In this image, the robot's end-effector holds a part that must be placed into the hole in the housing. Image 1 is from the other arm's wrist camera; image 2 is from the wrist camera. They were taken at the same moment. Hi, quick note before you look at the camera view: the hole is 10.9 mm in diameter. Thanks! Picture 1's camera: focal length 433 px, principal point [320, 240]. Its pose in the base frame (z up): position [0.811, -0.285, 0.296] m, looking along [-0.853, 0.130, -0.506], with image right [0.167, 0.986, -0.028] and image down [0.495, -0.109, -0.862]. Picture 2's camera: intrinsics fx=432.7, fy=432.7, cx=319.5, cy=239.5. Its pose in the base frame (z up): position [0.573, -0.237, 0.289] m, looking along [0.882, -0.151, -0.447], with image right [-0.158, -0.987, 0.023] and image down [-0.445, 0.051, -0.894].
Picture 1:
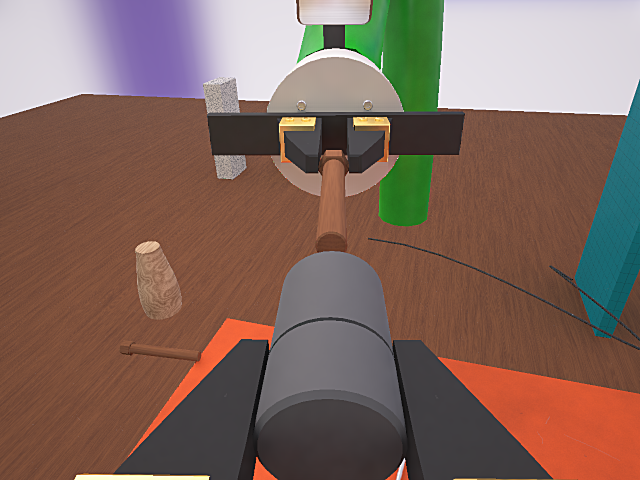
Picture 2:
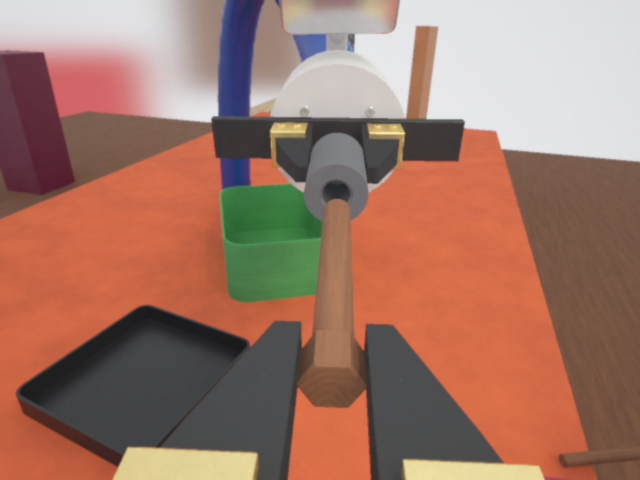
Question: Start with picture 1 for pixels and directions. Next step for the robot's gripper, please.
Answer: Move the part 3.0 mm farther from the camera. Then push it straight in.

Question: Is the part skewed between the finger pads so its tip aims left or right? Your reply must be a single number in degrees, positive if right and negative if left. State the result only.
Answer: 0

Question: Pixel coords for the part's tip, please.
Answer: [331, 246]

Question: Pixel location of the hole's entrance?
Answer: [332, 295]

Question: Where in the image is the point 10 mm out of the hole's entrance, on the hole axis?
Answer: [332, 273]

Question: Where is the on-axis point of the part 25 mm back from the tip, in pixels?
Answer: [332, 210]

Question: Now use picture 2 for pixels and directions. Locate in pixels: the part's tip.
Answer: [336, 210]

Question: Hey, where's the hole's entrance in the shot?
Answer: [336, 195]

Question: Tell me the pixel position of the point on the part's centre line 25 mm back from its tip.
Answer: [335, 247]

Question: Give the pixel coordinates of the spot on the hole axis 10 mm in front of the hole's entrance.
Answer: [335, 206]

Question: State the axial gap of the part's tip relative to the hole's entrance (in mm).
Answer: 19.8

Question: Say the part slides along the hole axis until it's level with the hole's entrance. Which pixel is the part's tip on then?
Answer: [337, 188]

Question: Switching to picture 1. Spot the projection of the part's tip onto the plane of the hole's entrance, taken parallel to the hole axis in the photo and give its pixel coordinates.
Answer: [330, 284]
